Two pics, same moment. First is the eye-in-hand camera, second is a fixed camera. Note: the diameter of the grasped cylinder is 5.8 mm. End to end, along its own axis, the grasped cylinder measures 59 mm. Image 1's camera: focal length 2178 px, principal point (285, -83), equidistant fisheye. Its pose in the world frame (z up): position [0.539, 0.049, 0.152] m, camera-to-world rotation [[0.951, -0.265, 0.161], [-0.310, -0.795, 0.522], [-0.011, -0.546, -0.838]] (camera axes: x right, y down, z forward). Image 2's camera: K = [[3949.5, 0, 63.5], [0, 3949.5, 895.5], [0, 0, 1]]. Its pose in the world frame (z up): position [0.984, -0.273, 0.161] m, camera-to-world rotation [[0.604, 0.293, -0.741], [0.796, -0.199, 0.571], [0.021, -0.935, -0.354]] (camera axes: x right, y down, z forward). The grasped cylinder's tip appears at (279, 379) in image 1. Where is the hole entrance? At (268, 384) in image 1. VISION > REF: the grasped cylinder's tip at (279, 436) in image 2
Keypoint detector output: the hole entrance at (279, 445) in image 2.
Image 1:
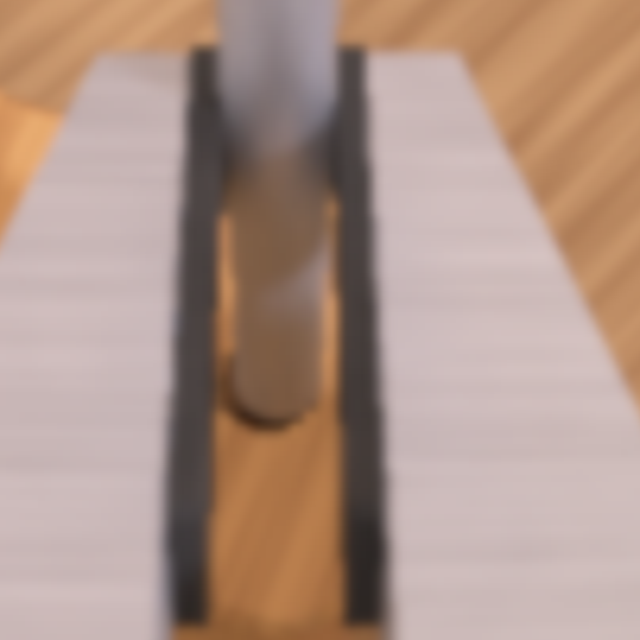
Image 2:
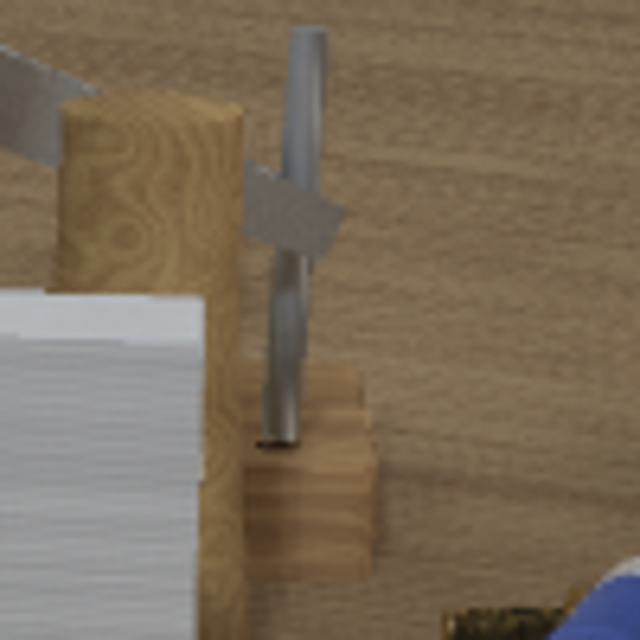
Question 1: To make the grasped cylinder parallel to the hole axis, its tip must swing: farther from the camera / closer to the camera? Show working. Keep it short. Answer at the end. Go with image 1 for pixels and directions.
Tip at (279, 379)
30 mm back along its center line: (277, 159)
If it were straight, that would be at (271, 176)
The difference has a component of 16.6 px farther from the camera
At about 16.87 px/mm, that's 16.6 / 16.87 = 1.0 mm
Its tail end leans asin(1.0 / 30) = 2° that way, so its tip points closer to the camera
Answer: Farther
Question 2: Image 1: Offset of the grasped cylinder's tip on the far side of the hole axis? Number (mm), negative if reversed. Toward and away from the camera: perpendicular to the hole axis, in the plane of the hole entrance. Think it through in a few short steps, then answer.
Image 1: tip at (279, 379), hole at (268, 384)
Image 2: tip at (279, 436), hole at (279, 445)
Let g be the gap along the axis, d the offset away from image 1's camera, and s the offset to the right in image 1
s ≈ 0.7 mm
In image 1 it looks 0.3 mm out along the axis: 0.36 g + 0.93 d - 0.01 s = 0.3
In image 2 it looks 1.4 mm out along the axis: 0.97 g + 0.1 d - 0.22 s = 1.4
Solving: g = 1.6 mm, d = -0.3 mm
Answer: -0.3
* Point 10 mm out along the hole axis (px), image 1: (265, 326)
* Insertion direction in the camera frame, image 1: [0.01, 0.55, 0.84]
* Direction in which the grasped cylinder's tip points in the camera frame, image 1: [0.00, 0.57, 0.82]
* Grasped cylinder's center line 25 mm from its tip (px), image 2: (292, 267)
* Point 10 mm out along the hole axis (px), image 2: (281, 379)
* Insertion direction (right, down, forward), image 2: [-0.02, 0.94, 0.35]
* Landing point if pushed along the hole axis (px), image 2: (279, 446)
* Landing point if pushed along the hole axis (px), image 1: (279, 387)
